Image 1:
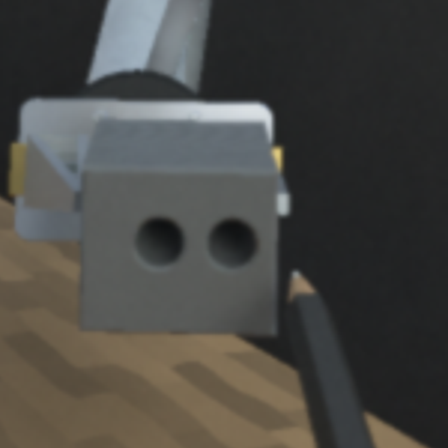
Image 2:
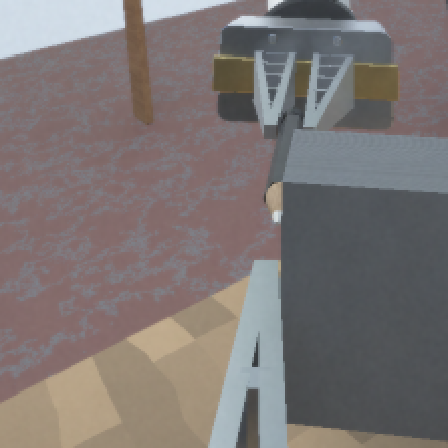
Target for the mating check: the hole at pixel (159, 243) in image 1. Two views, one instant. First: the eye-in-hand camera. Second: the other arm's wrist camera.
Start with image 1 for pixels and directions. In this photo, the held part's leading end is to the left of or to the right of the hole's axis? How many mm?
right, 27.8 mm
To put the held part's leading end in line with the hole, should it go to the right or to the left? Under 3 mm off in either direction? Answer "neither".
left
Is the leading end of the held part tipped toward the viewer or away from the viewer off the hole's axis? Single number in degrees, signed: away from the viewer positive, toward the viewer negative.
-1.3
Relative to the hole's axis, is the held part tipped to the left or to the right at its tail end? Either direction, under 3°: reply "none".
none
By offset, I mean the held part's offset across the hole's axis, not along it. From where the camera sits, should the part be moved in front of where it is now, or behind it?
in front
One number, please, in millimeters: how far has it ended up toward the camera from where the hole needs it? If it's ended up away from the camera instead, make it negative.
-7.4 mm
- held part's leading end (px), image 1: (295, 273)
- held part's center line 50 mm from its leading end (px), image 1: (337, 418)
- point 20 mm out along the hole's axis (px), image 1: (155, 285)
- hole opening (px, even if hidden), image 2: (405, 213)
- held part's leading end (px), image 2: (277, 223)
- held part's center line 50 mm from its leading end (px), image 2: (286, 162)
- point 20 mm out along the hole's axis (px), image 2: (397, 183)
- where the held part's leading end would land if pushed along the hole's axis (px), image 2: (276, 227)
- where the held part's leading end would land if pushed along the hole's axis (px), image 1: (294, 268)
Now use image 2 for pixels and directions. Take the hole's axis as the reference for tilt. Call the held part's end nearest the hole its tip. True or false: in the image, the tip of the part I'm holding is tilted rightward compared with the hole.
True
